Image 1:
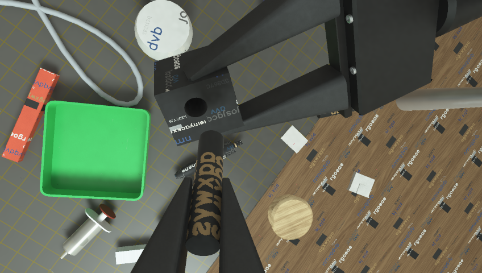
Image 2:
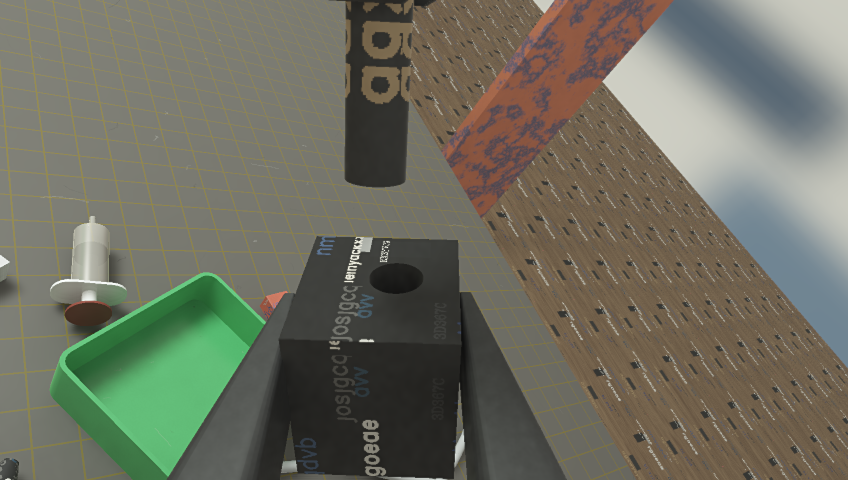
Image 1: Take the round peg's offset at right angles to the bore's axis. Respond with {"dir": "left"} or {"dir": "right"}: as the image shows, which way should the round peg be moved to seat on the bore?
{"dir": "left"}
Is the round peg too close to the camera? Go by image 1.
No.
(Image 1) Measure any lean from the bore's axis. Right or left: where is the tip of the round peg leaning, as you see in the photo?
right
